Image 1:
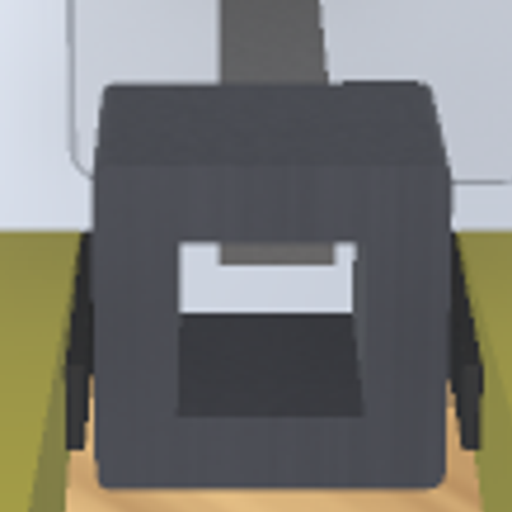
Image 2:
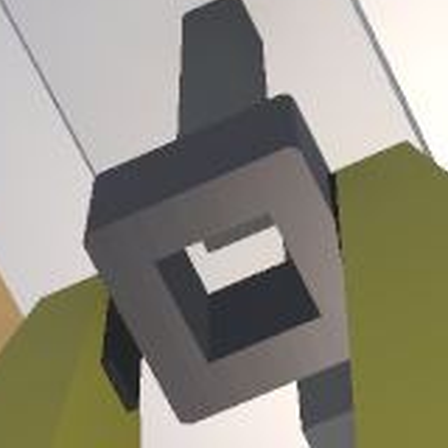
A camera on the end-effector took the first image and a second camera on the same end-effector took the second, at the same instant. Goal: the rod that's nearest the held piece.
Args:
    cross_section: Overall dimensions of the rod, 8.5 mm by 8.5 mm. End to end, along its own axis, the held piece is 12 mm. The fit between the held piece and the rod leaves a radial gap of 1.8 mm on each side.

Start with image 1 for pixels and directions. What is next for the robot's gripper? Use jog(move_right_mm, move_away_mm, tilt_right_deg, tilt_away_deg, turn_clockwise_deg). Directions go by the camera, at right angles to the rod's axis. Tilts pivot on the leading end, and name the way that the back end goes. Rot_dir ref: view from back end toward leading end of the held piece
jog(0.8, 0.4, 0, 0, 0)
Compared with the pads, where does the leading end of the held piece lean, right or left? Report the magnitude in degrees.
0°
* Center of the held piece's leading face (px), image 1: [266, 233]
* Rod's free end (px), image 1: [276, 210]
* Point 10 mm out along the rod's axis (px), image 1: [280, 287]
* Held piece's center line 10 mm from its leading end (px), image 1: [270, 313]
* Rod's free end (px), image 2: [227, 205]
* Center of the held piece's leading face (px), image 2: [236, 224]
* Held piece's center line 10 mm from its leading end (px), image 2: [237, 277]
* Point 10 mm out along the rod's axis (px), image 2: [228, 256]
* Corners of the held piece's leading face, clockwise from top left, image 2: [89, 176], [289, 88], [380, 271], [184, 353]
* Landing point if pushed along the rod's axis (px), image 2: [235, 205]
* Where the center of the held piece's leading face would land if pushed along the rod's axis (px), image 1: [265, 205]
